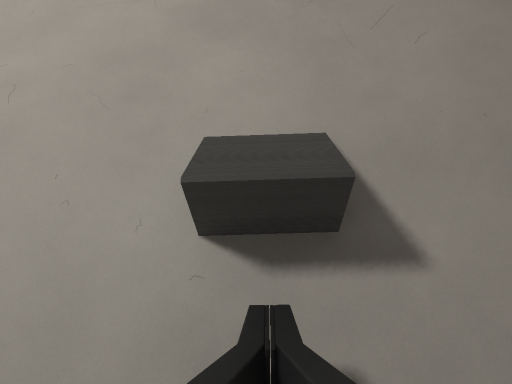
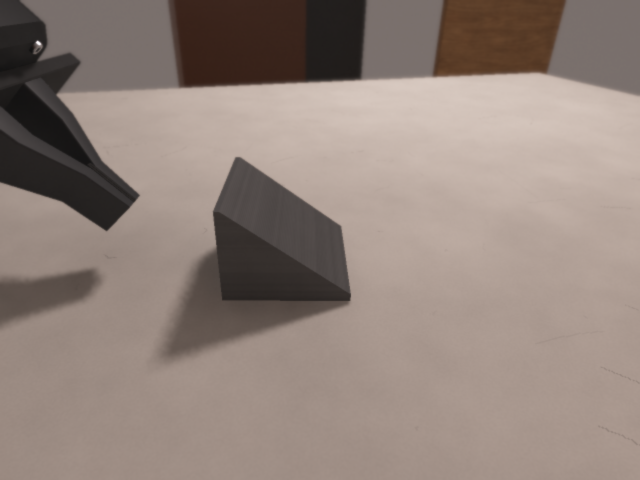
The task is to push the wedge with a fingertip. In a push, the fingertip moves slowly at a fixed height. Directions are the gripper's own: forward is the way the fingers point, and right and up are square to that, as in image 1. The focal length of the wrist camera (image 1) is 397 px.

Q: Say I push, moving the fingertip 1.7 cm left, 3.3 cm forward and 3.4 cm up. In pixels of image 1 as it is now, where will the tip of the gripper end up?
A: (219, 190)

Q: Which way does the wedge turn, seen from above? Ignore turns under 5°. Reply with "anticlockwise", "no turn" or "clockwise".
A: clockwise

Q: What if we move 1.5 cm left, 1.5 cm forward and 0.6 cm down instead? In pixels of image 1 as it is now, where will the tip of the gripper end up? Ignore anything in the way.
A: (223, 322)
